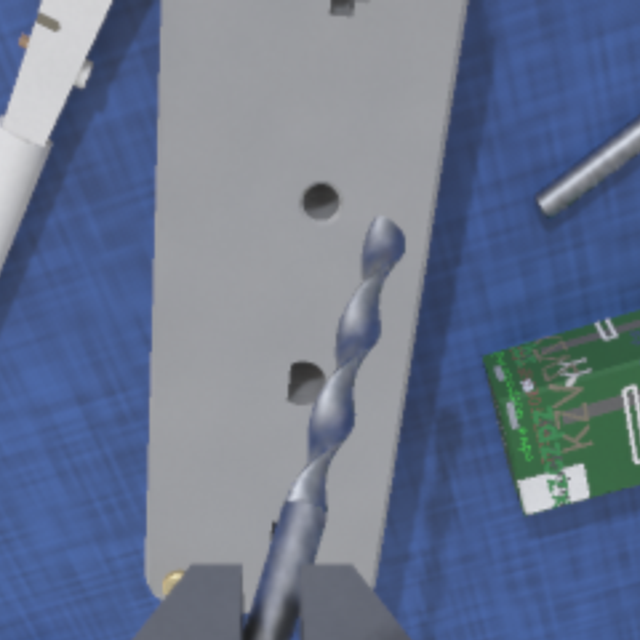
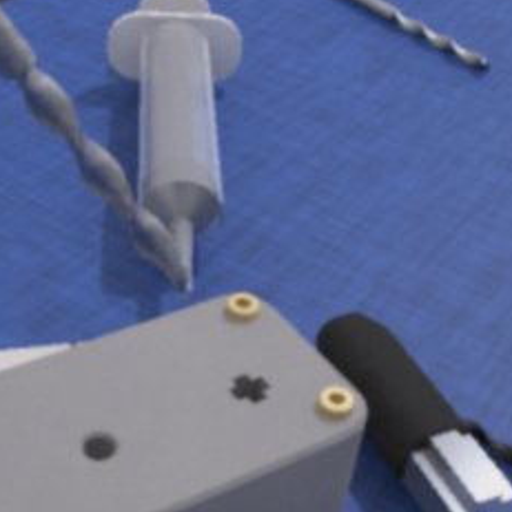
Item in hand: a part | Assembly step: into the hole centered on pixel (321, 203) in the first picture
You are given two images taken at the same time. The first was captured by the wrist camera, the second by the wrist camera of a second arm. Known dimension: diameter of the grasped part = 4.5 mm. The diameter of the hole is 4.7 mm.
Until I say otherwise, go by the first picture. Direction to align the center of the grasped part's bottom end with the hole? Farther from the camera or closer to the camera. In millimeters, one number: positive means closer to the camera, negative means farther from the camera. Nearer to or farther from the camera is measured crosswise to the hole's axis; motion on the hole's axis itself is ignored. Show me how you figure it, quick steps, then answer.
The first picture: leading end at (390, 228), hole at (321, 203)
The second picture: leading end at (182, 280), hole at (99, 446)
Let g be the gap along the axis, d the offset away from the first picture's camera, and s the offset to the right in the first picture
s ≈ 7.1 mm
In the first picture it looks 3.7 mm out along the axis: 0.33 g + 0.94 d - 0.06 s = 3.7
In the second picture it looks 20.6 mm out along the axis: 0.68 g - 0.55 d - 0.48 s = 20.6
Solving: g = 30.3 mm, d = -6.2 mm
So: -6.2
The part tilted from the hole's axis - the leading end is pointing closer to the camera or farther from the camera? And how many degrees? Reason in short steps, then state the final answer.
Leading end at (390, 228)
30 mm back along its center line: (318, 465)
If it were straight, that would be at (423, 351)
The difference has a component of 112.6 px farther from the camera
At about 9.67 px/mm, that's 112.6 / 9.67 = 11.6 mm
Its rear end leans asin(11.6 / 30) = 23° that way, so its leading end points closer to the camera
So: 23° closer
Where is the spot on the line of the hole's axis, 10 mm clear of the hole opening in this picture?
(326, 232)
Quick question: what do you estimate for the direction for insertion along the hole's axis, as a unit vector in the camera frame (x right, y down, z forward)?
[-0.04, -0.60, 0.80]
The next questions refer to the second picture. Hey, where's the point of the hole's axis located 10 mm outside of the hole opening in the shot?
(100, 395)
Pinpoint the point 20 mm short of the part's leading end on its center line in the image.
(95, 166)
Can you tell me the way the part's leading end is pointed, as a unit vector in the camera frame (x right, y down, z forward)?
[0.55, 0.71, 0.45]
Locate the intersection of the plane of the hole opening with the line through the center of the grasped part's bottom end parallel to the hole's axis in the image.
(167, 448)
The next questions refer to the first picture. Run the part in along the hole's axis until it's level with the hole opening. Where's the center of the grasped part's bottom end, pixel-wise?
(366, 141)
